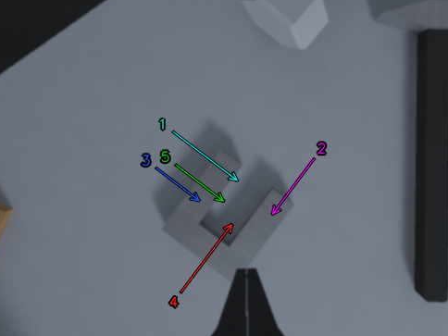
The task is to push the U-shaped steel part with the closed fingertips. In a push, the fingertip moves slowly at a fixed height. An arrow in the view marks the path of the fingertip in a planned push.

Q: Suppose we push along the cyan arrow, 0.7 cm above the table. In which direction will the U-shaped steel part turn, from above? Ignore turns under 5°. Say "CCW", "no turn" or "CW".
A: CW
